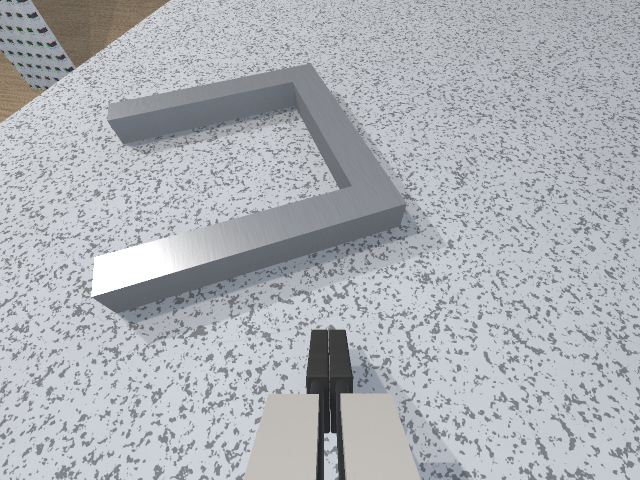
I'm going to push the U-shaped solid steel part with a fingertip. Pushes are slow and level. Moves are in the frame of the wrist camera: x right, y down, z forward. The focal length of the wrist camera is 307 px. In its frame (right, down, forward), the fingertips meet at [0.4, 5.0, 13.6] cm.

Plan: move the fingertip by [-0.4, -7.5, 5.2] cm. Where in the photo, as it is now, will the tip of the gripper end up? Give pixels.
[320, 199]

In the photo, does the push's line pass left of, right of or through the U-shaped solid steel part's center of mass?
Right of it

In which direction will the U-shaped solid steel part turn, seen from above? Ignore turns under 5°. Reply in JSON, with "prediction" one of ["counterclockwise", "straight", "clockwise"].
{"prediction": "counterclockwise"}
